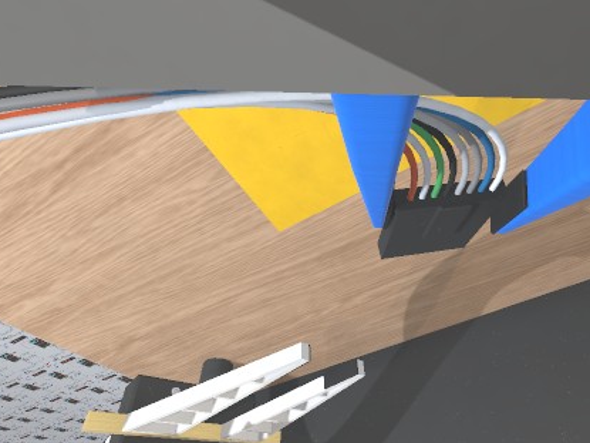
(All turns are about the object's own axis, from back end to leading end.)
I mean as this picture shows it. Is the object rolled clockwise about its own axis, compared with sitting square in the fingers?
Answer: No
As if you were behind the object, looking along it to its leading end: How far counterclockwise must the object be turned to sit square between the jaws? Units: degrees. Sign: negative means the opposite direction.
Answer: -14
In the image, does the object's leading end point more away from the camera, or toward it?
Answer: Away
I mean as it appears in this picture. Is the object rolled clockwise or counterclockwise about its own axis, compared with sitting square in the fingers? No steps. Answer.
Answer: Counterclockwise
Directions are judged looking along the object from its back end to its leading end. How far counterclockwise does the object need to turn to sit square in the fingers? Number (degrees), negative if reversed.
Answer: -14
